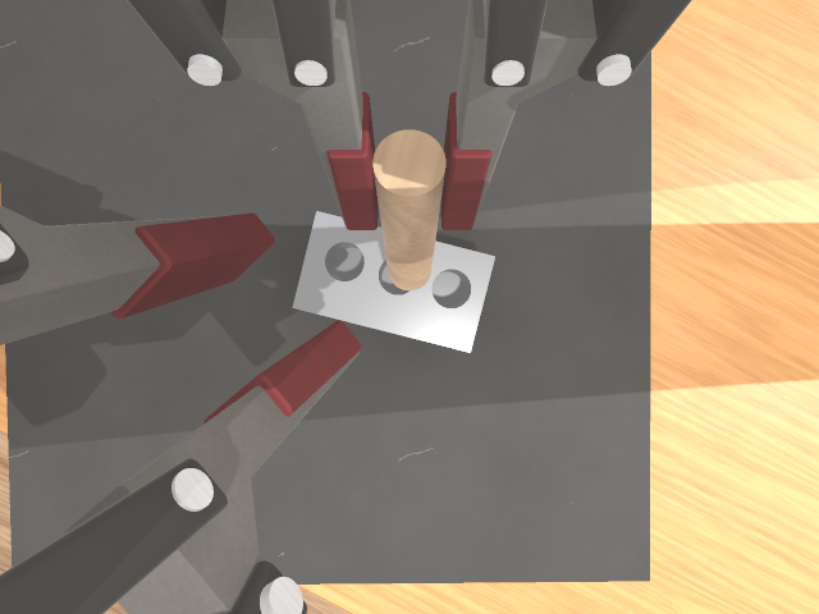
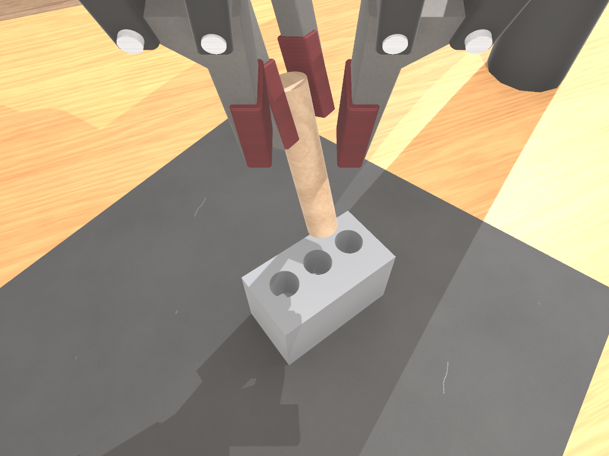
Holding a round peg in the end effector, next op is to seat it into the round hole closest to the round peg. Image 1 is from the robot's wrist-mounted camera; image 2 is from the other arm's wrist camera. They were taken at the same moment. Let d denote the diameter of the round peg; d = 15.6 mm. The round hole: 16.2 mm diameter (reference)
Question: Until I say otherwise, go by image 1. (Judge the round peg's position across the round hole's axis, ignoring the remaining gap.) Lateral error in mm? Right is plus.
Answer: 4.7 mm

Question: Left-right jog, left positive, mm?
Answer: 4.7 mm

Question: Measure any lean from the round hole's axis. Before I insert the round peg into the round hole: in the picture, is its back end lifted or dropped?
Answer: Lifted

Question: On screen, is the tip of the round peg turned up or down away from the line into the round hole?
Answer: down

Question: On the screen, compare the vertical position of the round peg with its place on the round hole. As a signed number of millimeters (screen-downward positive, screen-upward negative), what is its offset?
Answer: -1.1 mm

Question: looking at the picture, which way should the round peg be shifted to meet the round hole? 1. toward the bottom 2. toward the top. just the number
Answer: 1
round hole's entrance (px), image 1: [398, 275]
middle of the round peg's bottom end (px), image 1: [409, 269]
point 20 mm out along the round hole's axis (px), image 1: [397, 273]
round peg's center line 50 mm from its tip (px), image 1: [409, 215]
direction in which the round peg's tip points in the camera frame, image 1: [0.00, 0.22, 0.98]
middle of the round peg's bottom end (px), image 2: [322, 226]
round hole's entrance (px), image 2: [317, 262]
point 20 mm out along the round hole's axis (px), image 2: [318, 242]
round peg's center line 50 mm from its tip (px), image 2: [302, 145]
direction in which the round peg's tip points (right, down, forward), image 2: [0.20, 0.69, 0.70]
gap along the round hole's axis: 27.6 mm
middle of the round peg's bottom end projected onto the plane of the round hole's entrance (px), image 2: [321, 255]
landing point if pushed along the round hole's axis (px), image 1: [409, 272]

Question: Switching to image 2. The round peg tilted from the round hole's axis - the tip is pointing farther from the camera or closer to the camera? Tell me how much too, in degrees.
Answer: closer, 8°
